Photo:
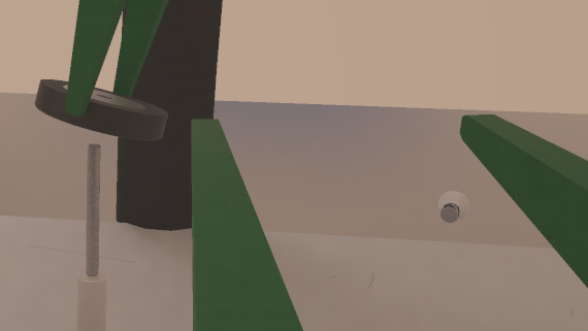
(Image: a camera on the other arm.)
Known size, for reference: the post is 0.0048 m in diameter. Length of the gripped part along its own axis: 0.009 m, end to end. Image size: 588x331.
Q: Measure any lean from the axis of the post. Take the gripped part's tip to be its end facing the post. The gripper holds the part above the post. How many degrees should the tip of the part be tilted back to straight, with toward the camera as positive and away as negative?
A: -4°

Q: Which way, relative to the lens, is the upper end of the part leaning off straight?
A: Away from the lens

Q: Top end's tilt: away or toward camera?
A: away

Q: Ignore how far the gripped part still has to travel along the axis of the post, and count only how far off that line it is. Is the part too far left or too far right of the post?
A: right

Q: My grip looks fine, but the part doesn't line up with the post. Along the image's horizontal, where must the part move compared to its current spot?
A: To the left of it.

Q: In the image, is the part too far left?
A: No

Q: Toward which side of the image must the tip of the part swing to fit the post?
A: Right

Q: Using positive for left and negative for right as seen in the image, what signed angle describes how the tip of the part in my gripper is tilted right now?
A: 14°

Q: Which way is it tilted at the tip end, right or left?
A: left
